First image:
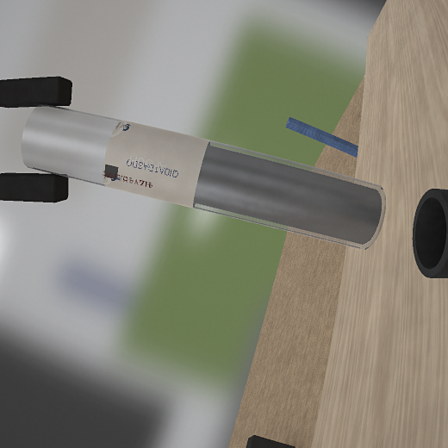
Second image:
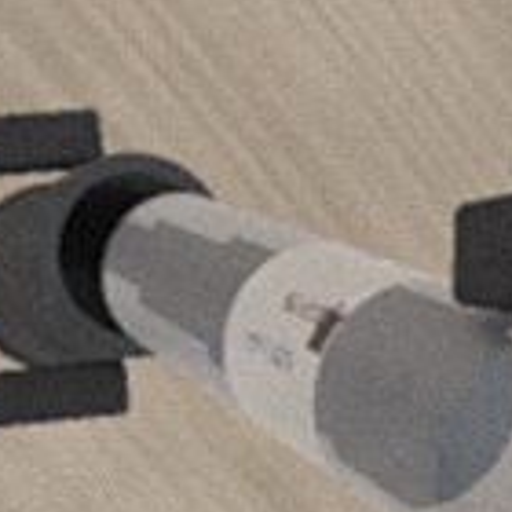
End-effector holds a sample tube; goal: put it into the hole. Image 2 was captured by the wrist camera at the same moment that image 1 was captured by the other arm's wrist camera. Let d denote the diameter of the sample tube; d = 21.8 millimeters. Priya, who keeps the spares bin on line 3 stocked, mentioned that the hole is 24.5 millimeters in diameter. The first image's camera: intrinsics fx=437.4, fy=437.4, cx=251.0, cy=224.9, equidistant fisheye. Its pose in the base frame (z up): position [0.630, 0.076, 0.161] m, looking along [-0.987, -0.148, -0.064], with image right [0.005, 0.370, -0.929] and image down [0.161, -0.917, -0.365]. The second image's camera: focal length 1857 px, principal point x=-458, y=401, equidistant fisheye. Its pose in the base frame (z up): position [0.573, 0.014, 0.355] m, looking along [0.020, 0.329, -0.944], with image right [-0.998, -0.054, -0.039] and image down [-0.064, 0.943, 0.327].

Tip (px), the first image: x=373, y=218
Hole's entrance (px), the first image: x=429, y=233
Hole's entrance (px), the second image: x=136, y=254
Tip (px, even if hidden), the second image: x=177, y=272
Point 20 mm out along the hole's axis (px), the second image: x=173, y=243
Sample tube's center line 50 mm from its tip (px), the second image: x=297, y=332
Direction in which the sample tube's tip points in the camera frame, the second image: [0.06, -0.20, 0.98]
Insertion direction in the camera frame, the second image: [0.06, 0.00, 1.00]
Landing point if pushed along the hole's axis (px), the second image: x=138, y=281
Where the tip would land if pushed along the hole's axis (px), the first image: x=430, y=221
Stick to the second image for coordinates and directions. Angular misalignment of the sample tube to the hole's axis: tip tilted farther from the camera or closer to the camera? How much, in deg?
Farther, 3 deg
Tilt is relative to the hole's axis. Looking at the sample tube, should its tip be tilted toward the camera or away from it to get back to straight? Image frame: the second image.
toward
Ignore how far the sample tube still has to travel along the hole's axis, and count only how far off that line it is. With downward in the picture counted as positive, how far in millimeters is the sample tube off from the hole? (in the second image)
+4.0 mm
